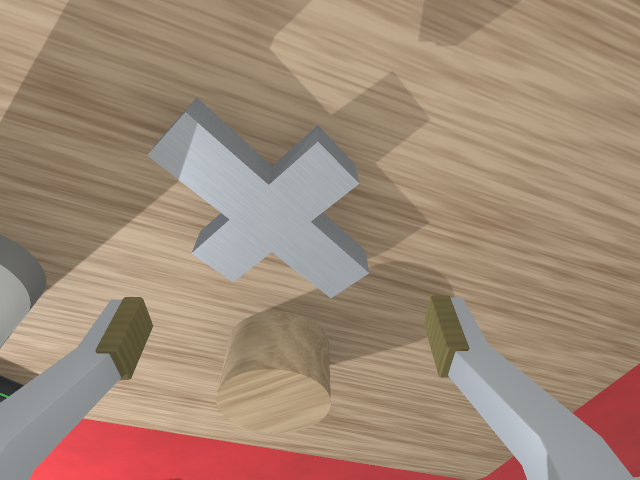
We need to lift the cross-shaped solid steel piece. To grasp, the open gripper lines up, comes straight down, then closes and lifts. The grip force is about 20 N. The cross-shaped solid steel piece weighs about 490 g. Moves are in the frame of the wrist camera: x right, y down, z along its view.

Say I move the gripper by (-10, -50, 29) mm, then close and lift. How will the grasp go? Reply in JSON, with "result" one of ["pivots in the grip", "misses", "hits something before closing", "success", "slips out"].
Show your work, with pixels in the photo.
Open fingertips: (154, 179) and (384, 178)
Their height above the table: 9 mm
Way in: clear.
The fingers overlap it by 8 mm from their tips.
Width at the pads: 72 mm
Once gripped, the pads press on it about 15° from head-on.
Weight: about 490 g
Center of mass: (272, 210), 16 mm horizontally from the middle of where it's gripped
The pads can hold that.
Answer: {"result": "success"}
